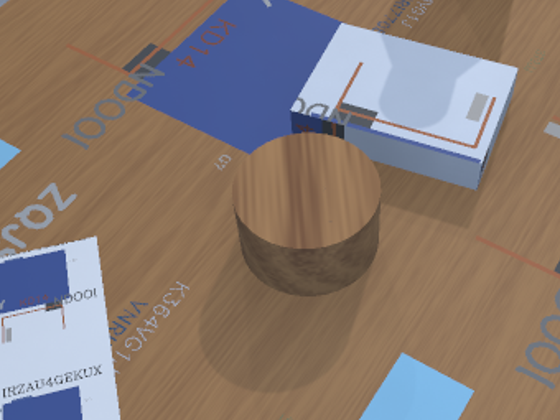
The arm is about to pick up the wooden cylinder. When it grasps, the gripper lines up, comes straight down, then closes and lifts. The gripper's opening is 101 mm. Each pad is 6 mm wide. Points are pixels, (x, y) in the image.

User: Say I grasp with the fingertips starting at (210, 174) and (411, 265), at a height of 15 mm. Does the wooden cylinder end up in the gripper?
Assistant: Yes
